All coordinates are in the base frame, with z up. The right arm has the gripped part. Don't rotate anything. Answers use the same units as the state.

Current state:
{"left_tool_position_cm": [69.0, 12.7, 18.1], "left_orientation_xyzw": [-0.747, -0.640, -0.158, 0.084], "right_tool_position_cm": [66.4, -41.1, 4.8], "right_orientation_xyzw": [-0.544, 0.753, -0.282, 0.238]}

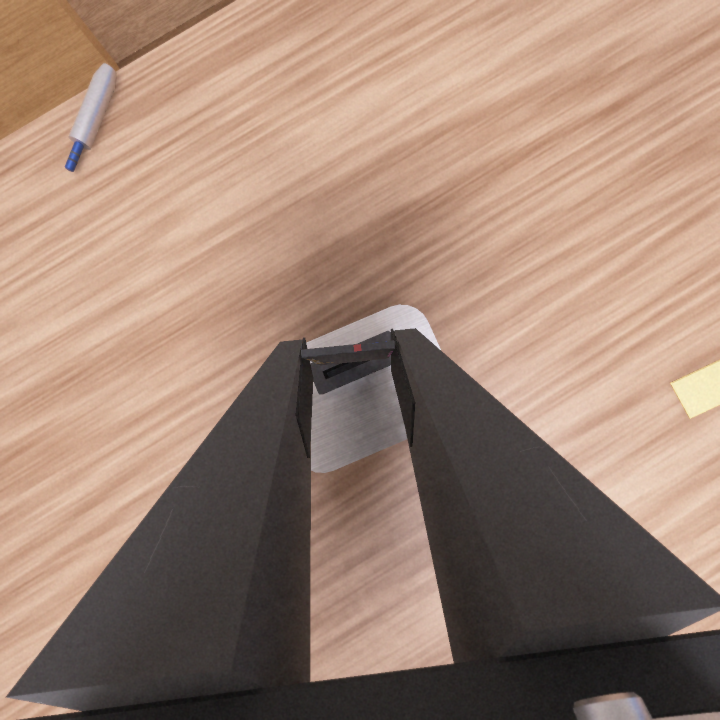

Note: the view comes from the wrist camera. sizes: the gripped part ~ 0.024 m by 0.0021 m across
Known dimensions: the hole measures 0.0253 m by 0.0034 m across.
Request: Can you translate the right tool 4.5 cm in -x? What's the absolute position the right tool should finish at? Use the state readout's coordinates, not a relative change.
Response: [61.9, -41.1, 4.8]

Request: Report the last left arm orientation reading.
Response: [-0.747, -0.640, -0.158, 0.084]
